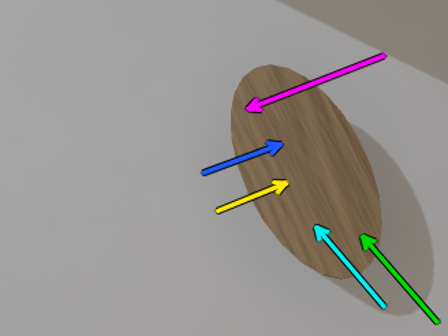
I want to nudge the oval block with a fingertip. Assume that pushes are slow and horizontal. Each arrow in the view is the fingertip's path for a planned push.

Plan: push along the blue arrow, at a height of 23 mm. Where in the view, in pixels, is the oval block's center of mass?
(306, 173)

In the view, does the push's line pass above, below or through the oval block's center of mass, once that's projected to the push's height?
Above it

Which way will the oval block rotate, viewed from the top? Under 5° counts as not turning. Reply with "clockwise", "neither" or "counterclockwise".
clockwise
